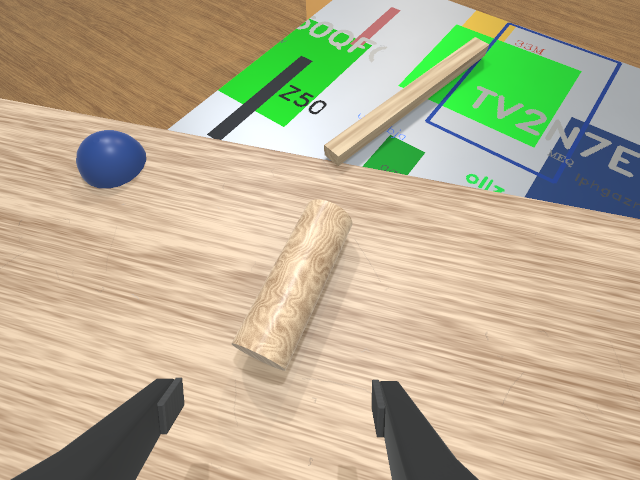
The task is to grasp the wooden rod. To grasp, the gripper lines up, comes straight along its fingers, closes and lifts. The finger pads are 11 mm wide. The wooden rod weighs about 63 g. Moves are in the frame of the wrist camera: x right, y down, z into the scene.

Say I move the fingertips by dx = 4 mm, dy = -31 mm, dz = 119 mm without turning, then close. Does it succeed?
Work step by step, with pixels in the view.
Open fingertips: (255, 272) and (352, 272)
Their height above the table: 10 mm
Way in: clear.
The fingers overlap it by 38 mm from their tips.
Width at the pads: 44 mm
Once gripped, the pads press on it about 10° from head-on.
Weight: about 63 g
Center of mass: (297, 279)
The pads can hold that.
Answer: Yes.

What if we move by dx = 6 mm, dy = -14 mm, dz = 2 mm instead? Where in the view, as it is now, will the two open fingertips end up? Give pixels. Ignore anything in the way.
(201, 349) and (386, 351)

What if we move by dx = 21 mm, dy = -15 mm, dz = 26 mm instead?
(256, 330) and (411, 331)
